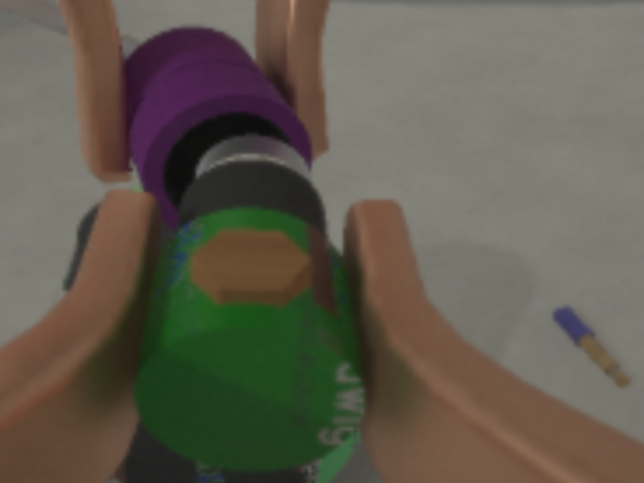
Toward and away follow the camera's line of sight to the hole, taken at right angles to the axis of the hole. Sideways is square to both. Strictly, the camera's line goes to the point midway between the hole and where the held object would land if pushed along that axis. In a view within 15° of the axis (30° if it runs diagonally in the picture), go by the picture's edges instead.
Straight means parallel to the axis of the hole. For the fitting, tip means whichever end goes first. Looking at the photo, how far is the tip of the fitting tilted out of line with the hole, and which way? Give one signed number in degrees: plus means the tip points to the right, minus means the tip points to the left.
16°

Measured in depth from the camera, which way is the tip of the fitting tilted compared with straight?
Away from the camera

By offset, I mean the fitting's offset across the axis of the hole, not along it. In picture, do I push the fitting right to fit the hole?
No
